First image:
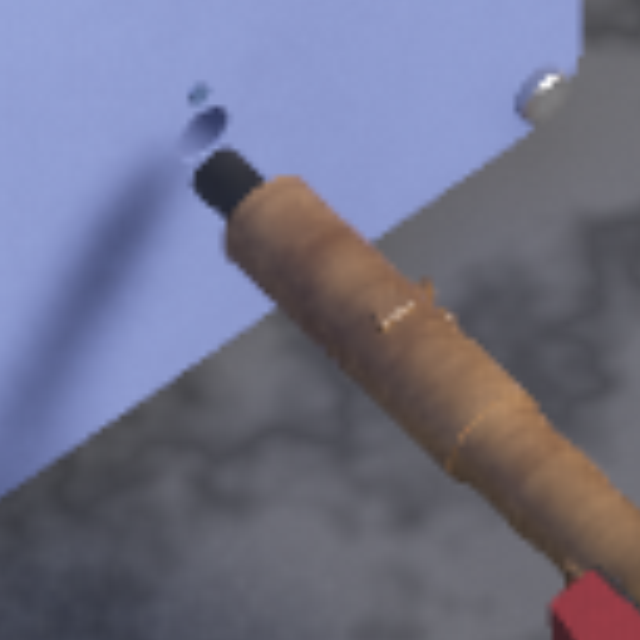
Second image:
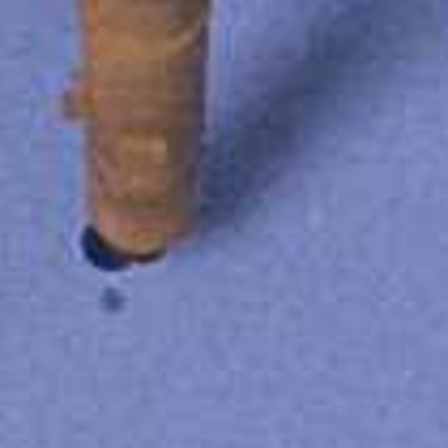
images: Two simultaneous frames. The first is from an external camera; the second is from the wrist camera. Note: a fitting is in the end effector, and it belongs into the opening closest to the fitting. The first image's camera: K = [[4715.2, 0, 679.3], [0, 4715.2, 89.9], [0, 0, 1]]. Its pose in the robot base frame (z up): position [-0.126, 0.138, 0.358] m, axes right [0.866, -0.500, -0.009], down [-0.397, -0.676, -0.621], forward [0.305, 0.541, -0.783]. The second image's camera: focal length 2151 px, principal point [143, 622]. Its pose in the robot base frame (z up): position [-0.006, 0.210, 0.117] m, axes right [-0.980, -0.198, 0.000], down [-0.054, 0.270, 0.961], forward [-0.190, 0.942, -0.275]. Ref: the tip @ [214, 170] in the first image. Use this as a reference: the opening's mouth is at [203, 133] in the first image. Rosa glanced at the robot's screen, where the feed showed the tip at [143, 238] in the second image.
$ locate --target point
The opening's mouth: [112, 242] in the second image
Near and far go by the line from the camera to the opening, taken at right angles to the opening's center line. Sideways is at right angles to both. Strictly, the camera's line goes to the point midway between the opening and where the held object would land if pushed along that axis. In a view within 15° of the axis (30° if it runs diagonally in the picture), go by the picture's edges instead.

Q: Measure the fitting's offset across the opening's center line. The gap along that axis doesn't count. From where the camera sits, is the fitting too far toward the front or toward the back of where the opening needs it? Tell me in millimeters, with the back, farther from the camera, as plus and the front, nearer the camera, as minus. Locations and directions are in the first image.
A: -3.1 mm
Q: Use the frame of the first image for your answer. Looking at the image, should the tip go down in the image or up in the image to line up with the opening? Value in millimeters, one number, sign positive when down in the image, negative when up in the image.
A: -1.6
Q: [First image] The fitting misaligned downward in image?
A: Yes
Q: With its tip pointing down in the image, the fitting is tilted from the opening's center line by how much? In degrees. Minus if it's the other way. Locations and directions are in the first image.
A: 0
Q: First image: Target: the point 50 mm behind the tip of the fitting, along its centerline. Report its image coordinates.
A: [593, 535]
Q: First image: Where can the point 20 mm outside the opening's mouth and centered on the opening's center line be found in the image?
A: [347, 271]
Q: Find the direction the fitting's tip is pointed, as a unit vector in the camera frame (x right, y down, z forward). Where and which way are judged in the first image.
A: [-0.66, -0.58, 0.47]
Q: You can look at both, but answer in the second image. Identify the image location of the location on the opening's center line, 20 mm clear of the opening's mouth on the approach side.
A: [108, 128]
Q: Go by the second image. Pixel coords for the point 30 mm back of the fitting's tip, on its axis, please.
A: [143, 50]
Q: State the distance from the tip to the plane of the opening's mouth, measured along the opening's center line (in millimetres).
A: 5.4 mm
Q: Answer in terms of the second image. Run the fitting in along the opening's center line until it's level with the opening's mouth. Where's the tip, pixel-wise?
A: [143, 266]
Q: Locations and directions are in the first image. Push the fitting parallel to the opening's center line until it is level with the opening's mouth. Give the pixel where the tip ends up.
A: [176, 133]
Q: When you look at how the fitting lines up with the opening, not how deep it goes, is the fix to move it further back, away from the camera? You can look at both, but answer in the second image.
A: Yes
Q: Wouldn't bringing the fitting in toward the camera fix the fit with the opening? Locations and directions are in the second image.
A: No
